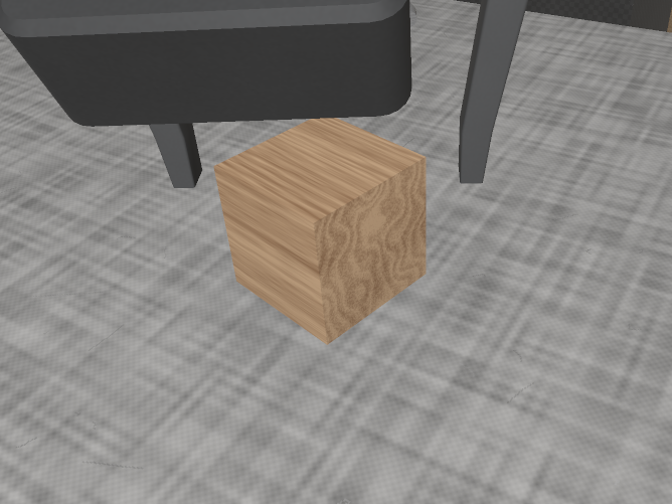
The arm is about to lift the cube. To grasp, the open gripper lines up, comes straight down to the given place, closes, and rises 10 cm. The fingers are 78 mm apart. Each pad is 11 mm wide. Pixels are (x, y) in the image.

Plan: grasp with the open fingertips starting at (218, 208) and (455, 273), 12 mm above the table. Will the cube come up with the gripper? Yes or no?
Yes
